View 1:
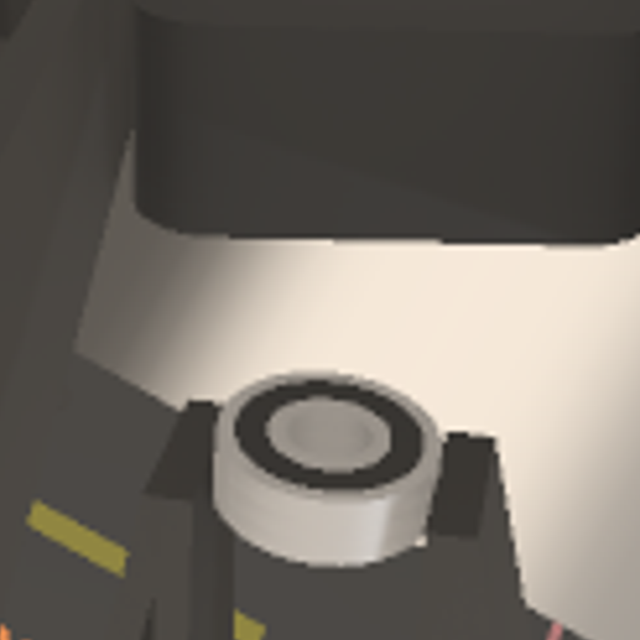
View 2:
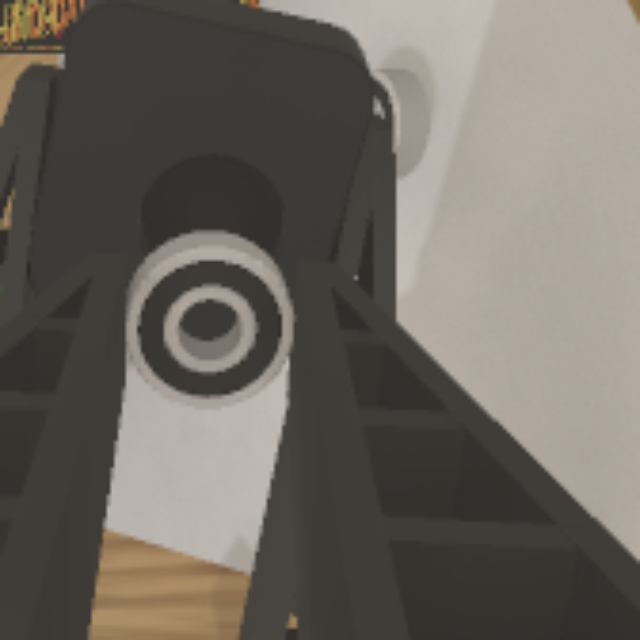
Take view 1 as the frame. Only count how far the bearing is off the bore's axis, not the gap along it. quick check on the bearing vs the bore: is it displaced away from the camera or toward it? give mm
toward the camera, 1.7 mm

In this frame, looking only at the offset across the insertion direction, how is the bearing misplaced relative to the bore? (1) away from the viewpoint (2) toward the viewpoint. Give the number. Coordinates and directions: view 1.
2

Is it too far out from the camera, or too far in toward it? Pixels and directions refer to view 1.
Too far in toward the camera, 1.7 mm.

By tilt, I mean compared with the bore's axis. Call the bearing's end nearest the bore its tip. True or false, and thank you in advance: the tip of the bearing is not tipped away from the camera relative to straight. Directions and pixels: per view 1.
True

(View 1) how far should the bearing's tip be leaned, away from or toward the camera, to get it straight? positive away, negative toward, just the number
+4°

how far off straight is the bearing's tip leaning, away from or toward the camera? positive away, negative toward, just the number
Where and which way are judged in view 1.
-4°

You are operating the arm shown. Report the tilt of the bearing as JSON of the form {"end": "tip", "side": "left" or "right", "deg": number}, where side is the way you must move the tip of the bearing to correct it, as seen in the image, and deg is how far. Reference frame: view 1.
{"end": "tip", "side": "left", "deg": 3}

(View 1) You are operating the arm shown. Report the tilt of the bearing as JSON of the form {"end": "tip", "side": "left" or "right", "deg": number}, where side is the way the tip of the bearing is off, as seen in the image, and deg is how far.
{"end": "tip", "side": "right", "deg": 3}

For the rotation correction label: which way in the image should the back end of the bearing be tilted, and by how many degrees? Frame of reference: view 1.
Right, 3°
